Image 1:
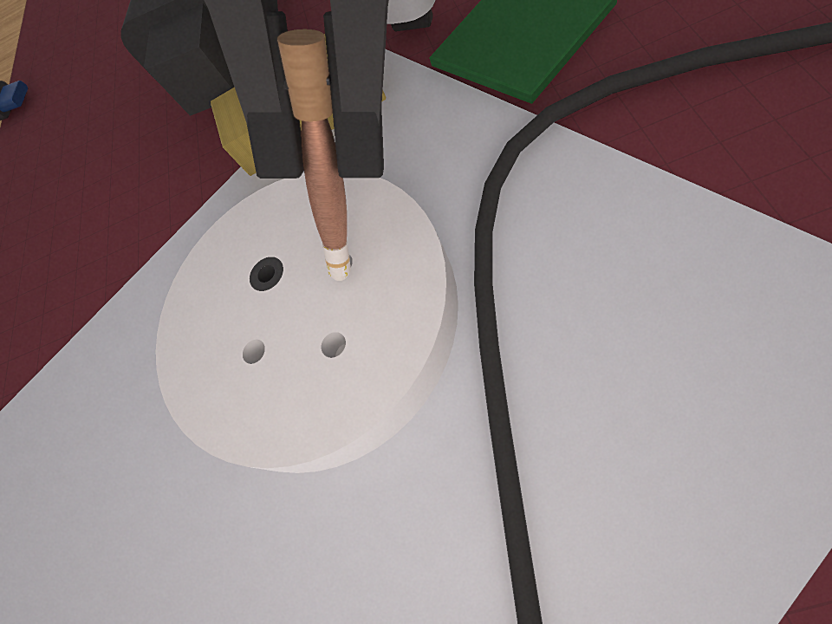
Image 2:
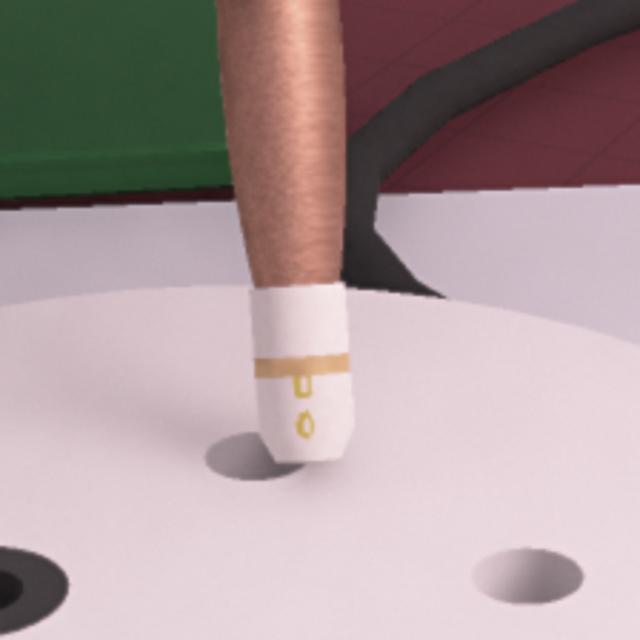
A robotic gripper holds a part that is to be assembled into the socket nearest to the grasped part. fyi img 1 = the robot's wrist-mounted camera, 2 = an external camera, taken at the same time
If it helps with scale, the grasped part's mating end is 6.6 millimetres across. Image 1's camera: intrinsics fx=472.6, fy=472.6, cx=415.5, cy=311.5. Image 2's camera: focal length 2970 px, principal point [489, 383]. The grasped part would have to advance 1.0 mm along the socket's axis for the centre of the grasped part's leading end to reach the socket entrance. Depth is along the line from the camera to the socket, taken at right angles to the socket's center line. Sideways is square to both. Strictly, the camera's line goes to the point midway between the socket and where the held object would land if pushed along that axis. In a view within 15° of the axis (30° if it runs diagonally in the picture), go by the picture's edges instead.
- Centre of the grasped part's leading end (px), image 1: [340, 275]
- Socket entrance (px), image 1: [340, 263]
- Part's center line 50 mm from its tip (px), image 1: [311, 100]
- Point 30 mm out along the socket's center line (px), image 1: [286, 204]
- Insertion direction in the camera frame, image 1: [0.29, 0.38, 0.88]
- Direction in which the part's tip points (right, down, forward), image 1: [0.00, 0.67, 0.74]
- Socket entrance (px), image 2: [257, 456]
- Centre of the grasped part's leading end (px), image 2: [308, 459]
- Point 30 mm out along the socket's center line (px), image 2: [240, 53]
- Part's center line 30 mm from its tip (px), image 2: [279, 26]
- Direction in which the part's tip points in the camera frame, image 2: [0.06, 1.00, 0.04]
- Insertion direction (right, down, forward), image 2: [0.00, 0.89, 0.45]
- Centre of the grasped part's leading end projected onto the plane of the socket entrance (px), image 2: [308, 472]
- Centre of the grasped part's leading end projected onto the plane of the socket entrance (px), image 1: [341, 277]
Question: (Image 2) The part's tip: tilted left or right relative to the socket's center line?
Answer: Right
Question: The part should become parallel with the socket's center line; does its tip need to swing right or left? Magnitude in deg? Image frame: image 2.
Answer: Left, 1.8 degrees
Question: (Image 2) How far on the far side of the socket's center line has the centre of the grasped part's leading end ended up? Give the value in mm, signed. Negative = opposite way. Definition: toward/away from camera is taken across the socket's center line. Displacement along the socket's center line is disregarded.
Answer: -2.8
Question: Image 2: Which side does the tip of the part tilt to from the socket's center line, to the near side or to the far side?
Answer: Near side
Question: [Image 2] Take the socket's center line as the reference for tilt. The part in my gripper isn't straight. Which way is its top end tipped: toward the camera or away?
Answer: Away from the camera.
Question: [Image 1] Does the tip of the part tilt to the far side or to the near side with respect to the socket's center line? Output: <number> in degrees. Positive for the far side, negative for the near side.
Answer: -4.2
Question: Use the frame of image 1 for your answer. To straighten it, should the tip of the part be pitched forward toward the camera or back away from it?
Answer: The tip should be pitched back away from the camera.
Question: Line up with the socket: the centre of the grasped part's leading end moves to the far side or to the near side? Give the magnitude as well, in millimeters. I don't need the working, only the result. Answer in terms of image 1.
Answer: Far side, 3.8 mm
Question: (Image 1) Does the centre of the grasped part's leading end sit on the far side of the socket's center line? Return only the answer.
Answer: No
